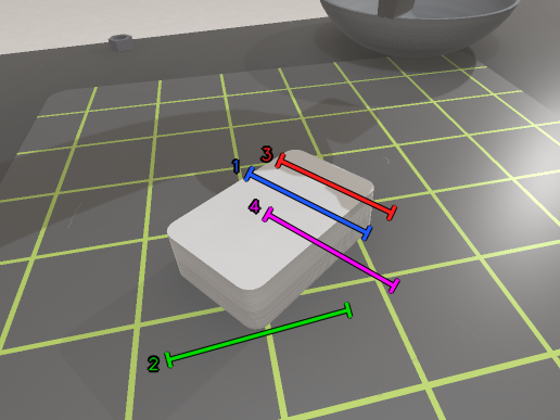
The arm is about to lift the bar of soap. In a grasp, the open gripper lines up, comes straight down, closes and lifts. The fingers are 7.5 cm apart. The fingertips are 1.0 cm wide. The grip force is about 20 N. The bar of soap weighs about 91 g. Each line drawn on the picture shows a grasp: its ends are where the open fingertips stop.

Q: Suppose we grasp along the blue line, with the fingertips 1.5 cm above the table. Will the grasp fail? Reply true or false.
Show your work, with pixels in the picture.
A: Open fingertips: (249, 173) and (367, 233)
Way in: clear.
The fingers overlap it by 1.0 cm from their tips.
Width at the pads: 5.4 cm
Once gripped, the pads press on it head-on.
Weight: about 91 g
Center of mass: (278, 226), 2.0 cm horizontally from the middle of where it's gripped
The pads can hold that.
Answer: false
